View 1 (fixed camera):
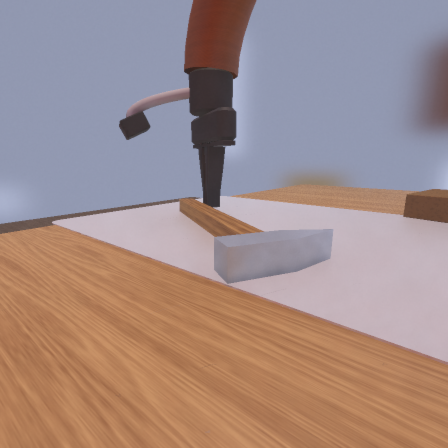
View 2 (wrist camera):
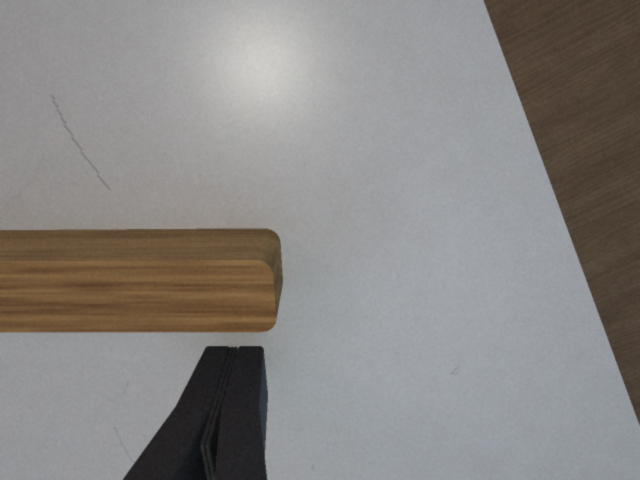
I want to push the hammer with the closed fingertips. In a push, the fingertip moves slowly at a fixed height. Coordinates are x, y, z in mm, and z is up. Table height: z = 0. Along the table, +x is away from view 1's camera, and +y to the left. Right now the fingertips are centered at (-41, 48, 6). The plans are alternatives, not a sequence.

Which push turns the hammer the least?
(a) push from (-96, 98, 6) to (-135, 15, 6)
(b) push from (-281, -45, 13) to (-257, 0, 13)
(b)
